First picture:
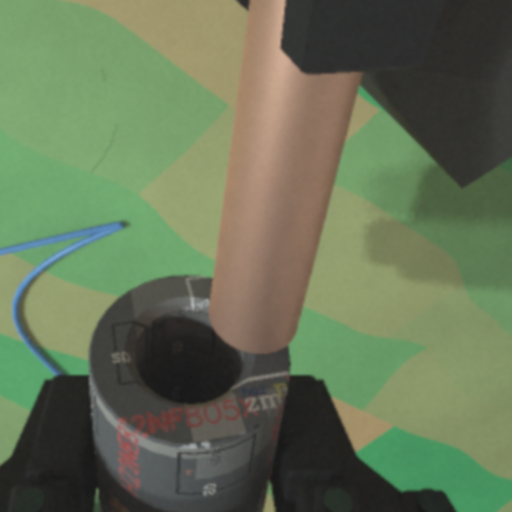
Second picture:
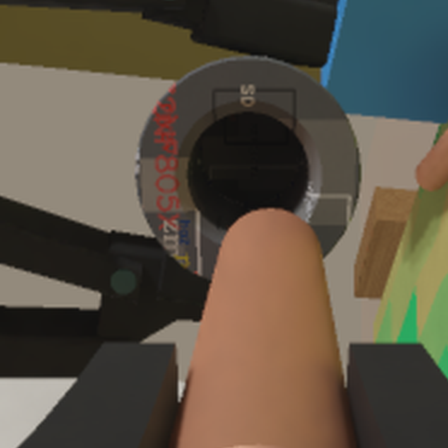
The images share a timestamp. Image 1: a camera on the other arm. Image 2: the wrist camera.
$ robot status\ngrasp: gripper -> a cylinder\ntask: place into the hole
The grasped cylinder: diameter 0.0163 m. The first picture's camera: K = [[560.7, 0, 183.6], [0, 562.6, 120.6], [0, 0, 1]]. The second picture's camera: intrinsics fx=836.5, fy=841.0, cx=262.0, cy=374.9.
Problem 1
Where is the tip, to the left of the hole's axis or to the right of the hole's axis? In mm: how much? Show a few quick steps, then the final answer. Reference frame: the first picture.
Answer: Tip at x=252, y=318, hole at x=189, y=346
Gap along the axis ≈ 0.7 mm
Pushed straight in, it lands at x=252, y=320
Its miss has a component of 59.7 px right
Scale that way ≈ 5.61 px/mm
Offset = 59.7 / 5.61 = 10.6 mm
=> Right, 10.6 mm
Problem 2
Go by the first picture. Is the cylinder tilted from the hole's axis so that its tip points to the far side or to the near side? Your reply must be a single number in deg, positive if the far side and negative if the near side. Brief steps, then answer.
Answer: Tip at x=252, y=318
30 mm back along its center line: x=277, y=186
If it were straight, that would be at x=270, y=184
The difference has a component of 0.8 px to the near side
At about 3.72 px/mm, that's 0.8 / 3.72 = 0.2 mm
Its tail end leans asin(0.2 / 30) = 0° that way
=> 0
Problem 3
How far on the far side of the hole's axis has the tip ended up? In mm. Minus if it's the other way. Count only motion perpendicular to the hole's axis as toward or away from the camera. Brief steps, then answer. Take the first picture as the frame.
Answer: Tip at x=252, y=318, hole at x=189, y=346
Gap along the axis ≈ 0.7 mm
Pushed straight in, it lands at x=252, y=320
Its miss has a component of 34.1 px to the far side
Scale that way ≈ 4.55 px/mm
Offset = 34.1 / 4.55 = 7.5 mm
=> +7.5
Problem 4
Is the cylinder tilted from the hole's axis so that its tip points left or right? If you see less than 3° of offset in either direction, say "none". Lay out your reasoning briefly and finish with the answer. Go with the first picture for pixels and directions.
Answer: Tip at x=252, y=318
30 mm back along its center line: x=277, y=186
If it were straight, that would be at x=270, y=184
The difference has a component of 7.5 px right
At about 6.45 px/mm, that's 7.5 / 6.45 = 1.2 mm
Its tail end leans asin(1.2 / 30) = 2° that way, so its tip points left
=> none
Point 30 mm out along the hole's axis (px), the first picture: x=197, y=210
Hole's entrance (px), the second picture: x=248, y=177
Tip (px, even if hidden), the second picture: x=270, y=259
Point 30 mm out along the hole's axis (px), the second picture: x=244, y=211
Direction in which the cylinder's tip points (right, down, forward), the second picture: [0.02, -0.39, 0.92]
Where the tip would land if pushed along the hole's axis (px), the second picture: x=270, y=257
